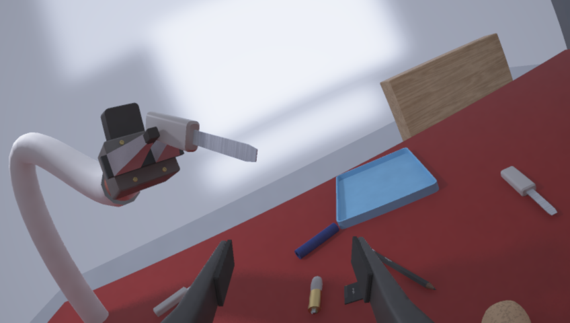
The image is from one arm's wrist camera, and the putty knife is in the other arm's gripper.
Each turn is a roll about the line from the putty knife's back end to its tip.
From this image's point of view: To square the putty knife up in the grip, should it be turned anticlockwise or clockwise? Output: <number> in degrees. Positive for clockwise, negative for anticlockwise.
-11.9
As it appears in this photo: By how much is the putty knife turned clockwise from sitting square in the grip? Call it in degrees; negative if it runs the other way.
11.9
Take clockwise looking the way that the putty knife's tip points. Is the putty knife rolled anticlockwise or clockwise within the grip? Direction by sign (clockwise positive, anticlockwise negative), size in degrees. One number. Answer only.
-11.9
